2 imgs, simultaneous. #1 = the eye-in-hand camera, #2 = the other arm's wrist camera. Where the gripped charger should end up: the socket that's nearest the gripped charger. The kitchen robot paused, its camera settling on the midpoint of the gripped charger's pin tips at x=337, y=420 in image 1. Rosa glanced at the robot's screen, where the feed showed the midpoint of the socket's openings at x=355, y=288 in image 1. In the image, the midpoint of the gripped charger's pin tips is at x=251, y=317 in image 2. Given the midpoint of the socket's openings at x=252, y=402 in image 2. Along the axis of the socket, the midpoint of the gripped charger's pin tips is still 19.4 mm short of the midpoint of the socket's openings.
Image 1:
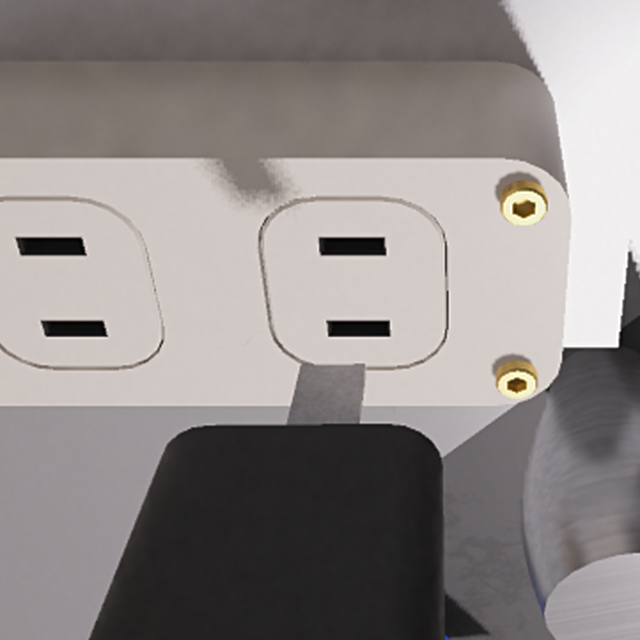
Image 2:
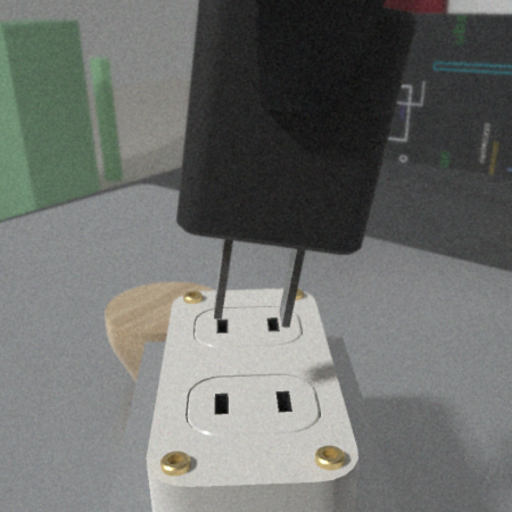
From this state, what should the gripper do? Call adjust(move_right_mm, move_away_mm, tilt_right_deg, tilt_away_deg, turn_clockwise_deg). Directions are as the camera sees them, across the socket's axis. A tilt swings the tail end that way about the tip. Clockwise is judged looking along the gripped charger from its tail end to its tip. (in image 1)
adjust(0.0, 0.0, 1, 10, 0)
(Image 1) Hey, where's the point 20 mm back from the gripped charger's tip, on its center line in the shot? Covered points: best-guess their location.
x=309, y=586
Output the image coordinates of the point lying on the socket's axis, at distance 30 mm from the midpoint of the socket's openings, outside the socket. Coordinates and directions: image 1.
x=324, y=514
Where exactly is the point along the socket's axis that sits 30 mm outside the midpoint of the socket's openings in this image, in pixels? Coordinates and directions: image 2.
x=249, y=264
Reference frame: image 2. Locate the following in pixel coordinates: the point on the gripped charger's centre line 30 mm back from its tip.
x=278, y=158
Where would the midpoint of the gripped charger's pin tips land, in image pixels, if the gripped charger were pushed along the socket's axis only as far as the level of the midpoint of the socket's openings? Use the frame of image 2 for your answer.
x=252, y=402
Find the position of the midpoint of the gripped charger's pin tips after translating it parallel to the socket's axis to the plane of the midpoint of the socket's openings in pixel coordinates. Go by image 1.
x=355, y=288
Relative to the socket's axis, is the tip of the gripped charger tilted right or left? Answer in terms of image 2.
left
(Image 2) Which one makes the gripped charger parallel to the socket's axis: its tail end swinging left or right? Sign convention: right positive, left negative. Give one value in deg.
-10
